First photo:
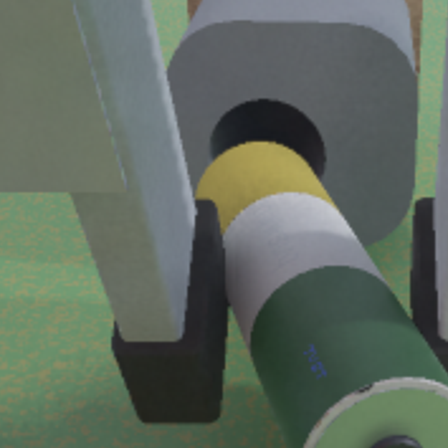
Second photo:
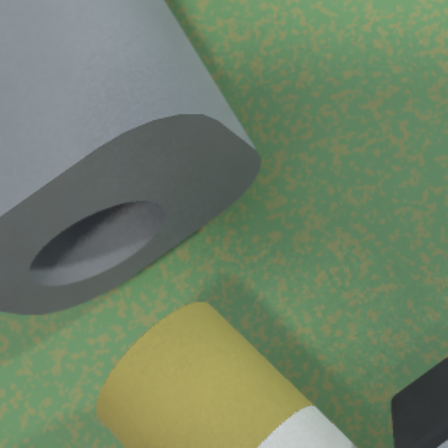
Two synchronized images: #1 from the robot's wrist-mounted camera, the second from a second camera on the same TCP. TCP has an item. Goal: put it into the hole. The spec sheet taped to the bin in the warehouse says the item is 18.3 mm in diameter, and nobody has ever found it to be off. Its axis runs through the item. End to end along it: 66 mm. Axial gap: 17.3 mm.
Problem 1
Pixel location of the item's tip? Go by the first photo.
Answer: (256, 201)

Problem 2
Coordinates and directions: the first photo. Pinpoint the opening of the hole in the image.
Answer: (267, 157)

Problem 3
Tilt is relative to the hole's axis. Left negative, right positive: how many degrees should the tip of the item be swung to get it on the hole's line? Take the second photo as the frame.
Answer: 16°

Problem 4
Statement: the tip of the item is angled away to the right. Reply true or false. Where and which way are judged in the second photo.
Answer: false

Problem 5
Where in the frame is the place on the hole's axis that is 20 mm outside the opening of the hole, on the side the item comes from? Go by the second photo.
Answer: (164, 377)

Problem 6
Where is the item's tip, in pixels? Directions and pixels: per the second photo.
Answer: (155, 358)

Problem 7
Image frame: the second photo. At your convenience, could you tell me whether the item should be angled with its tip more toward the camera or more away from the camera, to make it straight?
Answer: Toward

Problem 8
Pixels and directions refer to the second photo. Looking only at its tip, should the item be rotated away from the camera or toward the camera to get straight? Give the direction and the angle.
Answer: Toward the camera, 6°

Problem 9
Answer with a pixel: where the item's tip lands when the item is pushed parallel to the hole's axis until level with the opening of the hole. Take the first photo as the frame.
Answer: (266, 158)

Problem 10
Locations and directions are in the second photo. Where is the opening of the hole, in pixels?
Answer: (99, 244)

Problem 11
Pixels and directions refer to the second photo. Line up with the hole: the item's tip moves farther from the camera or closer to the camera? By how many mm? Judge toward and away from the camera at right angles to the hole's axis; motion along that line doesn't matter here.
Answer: closer, 0.2 mm

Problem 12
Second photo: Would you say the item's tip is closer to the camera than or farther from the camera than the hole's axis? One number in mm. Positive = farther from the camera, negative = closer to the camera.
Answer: 0.2

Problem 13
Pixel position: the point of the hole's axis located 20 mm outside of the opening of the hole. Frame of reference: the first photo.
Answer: (255, 208)

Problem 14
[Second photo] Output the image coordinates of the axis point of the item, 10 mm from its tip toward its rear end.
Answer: (208, 414)

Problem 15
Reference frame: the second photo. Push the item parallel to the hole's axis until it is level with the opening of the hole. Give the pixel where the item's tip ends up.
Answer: (99, 244)

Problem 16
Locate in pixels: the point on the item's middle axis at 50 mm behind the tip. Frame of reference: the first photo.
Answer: (350, 380)
